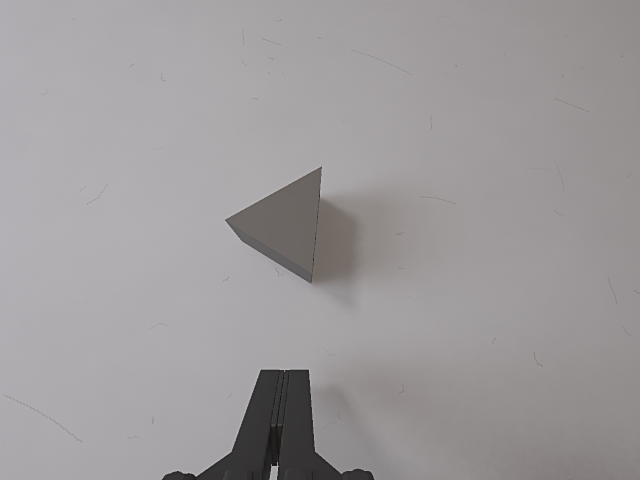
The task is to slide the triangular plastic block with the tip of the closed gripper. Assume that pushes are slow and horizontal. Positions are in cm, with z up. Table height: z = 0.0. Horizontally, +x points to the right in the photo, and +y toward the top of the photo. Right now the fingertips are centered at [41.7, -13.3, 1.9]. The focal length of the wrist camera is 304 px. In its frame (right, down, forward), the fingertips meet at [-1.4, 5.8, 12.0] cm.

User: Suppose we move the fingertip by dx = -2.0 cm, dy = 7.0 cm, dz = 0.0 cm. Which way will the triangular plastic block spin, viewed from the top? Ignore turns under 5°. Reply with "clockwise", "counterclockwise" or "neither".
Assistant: clockwise
